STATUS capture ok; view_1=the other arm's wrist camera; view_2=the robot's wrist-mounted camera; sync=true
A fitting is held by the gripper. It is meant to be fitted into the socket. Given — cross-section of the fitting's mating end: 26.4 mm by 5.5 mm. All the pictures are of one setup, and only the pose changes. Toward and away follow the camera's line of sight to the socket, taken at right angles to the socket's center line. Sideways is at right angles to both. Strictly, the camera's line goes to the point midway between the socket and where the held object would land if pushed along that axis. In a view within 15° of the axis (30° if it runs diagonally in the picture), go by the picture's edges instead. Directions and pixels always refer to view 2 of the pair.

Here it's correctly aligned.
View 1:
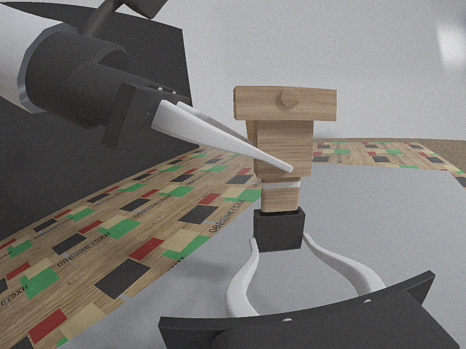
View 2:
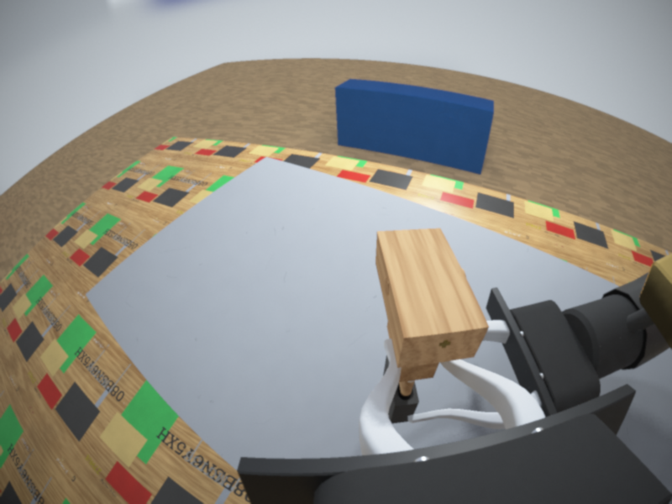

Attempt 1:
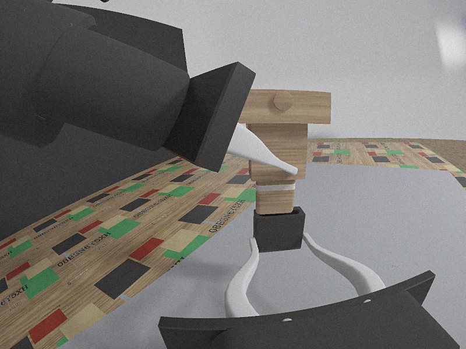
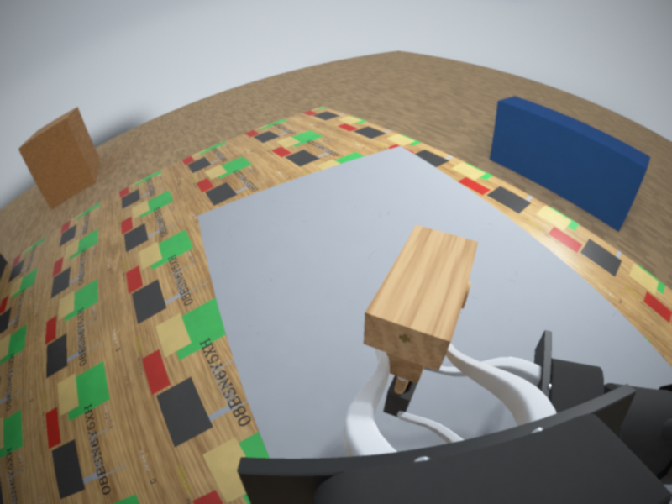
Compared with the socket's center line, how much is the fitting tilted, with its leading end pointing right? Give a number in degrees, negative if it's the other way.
0.0
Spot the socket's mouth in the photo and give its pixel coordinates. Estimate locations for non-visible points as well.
[408, 371]
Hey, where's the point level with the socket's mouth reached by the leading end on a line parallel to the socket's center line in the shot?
[405, 376]
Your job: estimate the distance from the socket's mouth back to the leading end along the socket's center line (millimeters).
0.2 mm

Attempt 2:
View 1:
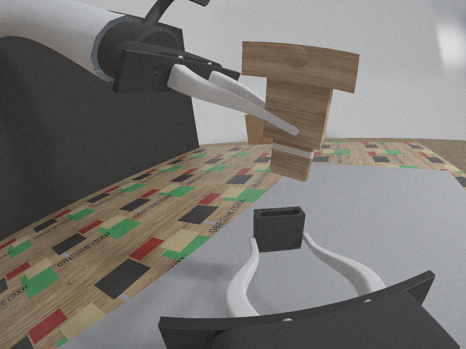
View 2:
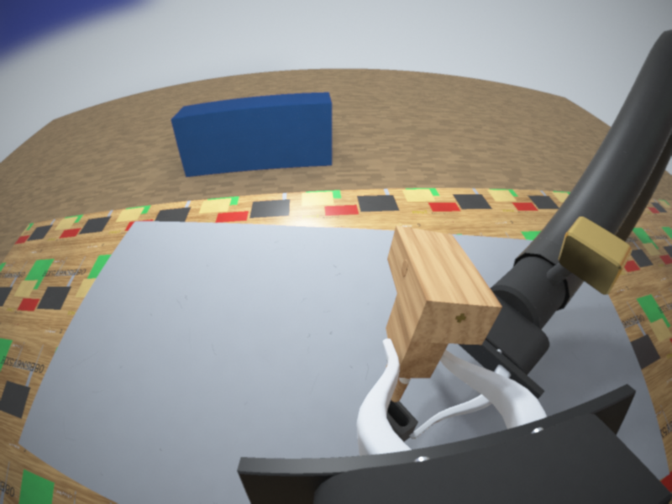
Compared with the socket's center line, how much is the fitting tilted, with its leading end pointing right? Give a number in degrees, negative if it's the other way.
-7.5
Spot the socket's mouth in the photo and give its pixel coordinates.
[392, 408]
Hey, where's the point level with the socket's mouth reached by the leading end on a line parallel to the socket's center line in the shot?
[387, 403]
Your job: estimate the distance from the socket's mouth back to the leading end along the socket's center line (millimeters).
26.7 mm

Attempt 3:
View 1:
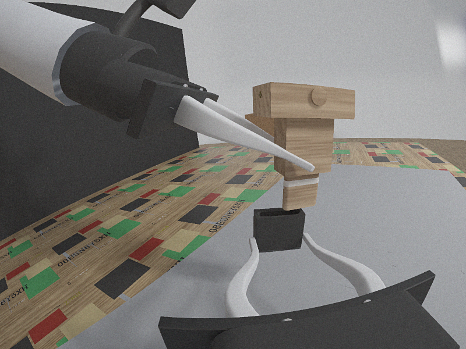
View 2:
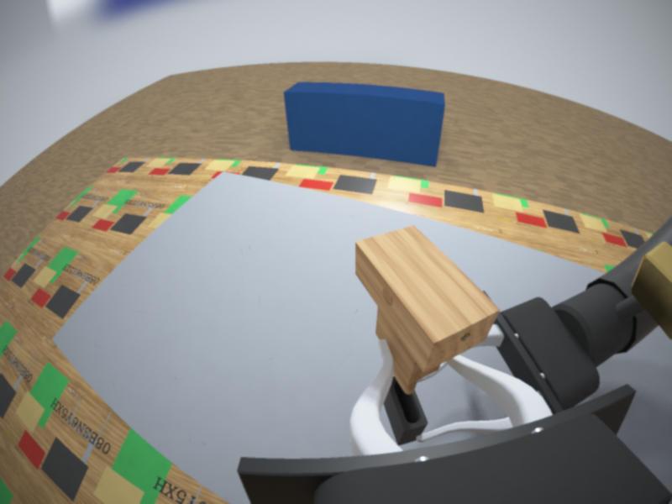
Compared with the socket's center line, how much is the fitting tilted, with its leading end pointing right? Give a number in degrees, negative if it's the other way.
0.0
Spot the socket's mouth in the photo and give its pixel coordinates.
[406, 400]
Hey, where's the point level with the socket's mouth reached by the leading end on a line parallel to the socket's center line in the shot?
[399, 379]
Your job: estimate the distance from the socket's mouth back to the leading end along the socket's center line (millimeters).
3.5 mm
